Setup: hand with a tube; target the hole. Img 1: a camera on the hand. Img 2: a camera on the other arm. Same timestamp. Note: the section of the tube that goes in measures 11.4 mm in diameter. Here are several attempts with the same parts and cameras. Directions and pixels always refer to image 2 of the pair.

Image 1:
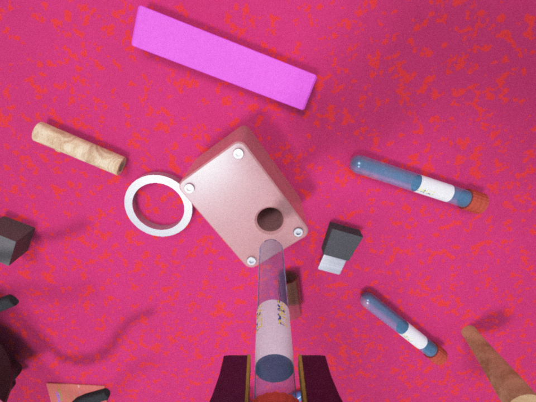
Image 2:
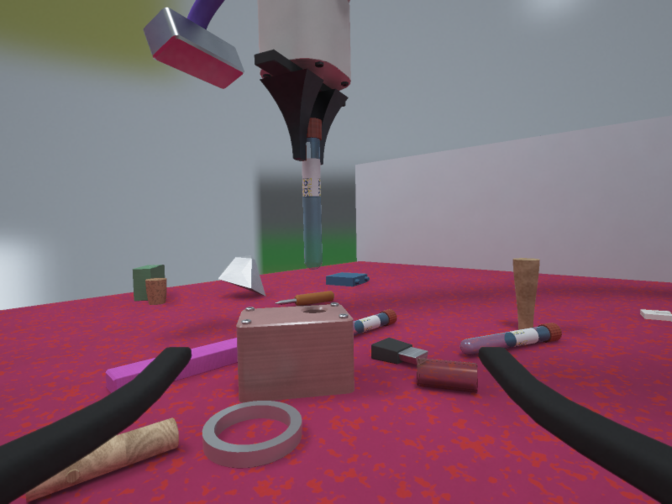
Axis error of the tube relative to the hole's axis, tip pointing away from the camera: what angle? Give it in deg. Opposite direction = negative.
0
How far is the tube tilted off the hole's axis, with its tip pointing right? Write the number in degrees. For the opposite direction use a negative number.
0
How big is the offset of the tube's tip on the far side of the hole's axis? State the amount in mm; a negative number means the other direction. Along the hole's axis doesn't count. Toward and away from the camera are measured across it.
0
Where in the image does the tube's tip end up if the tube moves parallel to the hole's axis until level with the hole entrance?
(314, 309)
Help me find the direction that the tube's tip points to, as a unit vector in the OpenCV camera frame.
[0.02, 1.00, 0.05]

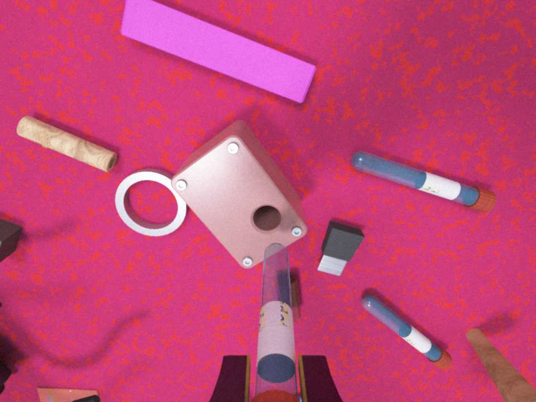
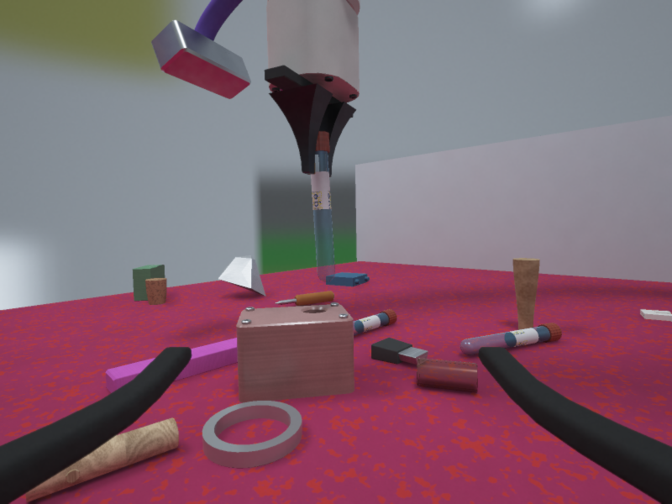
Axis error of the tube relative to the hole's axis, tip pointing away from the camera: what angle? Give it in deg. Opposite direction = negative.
1
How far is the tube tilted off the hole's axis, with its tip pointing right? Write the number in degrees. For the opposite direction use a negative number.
2
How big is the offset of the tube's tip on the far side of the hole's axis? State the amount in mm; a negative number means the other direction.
0
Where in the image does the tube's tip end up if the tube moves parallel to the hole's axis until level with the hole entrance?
(327, 309)
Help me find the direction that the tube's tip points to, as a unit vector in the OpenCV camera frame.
[0.06, 1.00, 0.06]

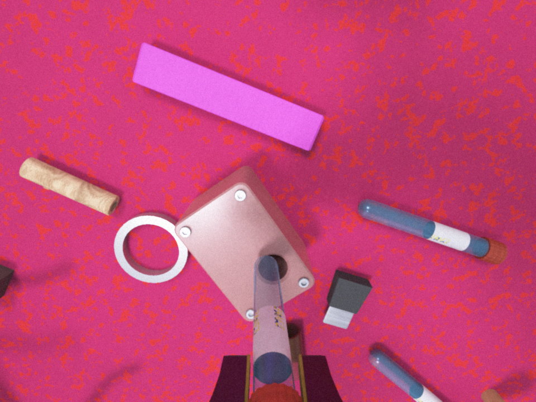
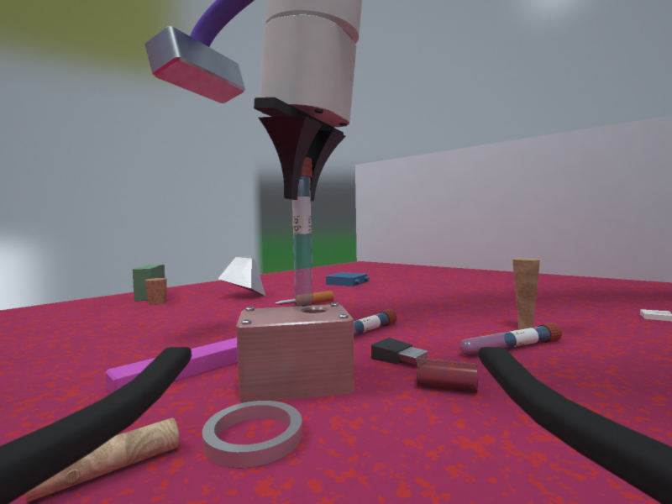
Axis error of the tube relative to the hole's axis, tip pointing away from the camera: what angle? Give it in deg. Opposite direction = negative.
-2
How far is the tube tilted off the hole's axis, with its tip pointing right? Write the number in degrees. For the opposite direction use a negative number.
0
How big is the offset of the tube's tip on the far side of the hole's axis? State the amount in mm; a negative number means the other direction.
-1
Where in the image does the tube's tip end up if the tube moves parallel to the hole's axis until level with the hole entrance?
(304, 310)
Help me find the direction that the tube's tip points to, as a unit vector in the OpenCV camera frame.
[0.02, 1.00, 0.02]

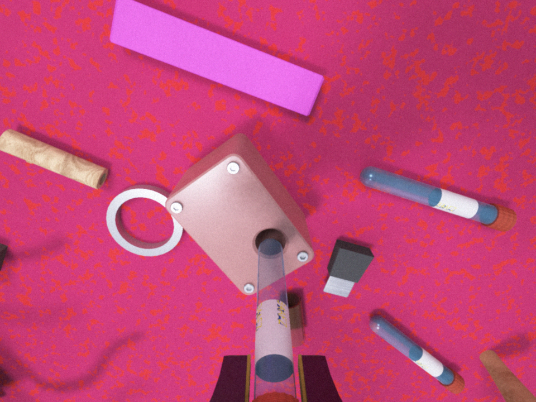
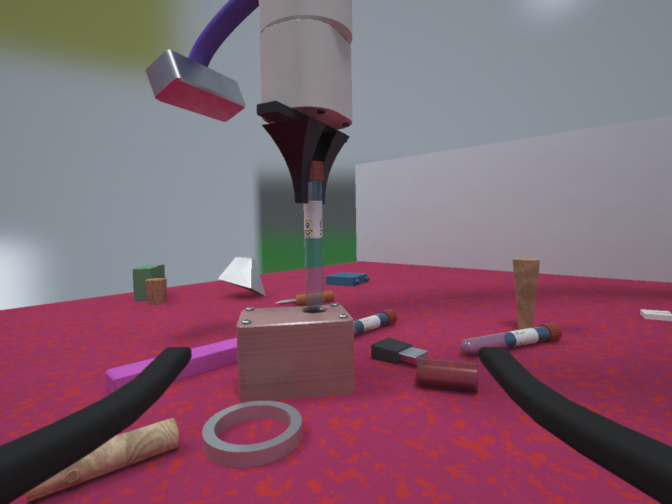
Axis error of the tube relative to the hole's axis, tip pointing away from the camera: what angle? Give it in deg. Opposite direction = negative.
0
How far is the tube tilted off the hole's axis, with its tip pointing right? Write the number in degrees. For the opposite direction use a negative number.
0
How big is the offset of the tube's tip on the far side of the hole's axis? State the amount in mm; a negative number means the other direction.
0
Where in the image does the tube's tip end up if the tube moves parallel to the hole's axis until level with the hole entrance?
(314, 310)
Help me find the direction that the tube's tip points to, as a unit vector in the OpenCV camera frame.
[0.02, 1.00, 0.05]
